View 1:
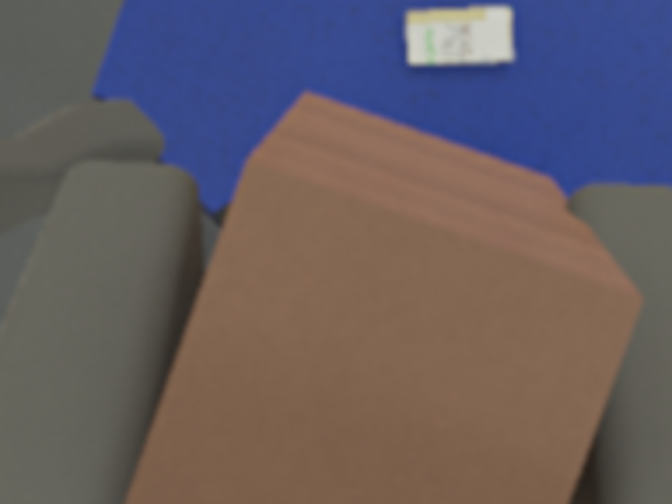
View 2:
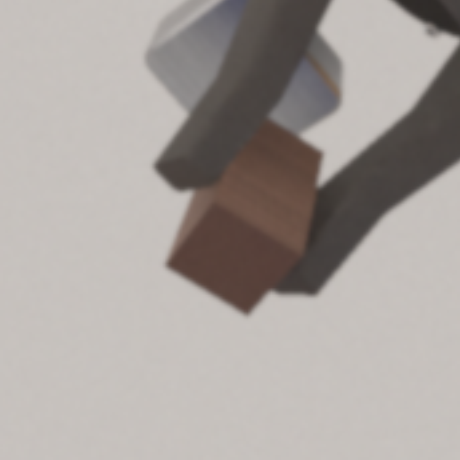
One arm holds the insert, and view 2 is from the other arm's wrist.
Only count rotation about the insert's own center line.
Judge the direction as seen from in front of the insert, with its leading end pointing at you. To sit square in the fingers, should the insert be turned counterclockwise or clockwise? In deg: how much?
17° clockwise
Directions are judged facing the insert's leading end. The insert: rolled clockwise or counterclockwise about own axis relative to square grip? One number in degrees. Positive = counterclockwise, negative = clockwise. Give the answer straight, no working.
17
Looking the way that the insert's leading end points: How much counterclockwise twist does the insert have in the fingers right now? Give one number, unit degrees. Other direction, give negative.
-17
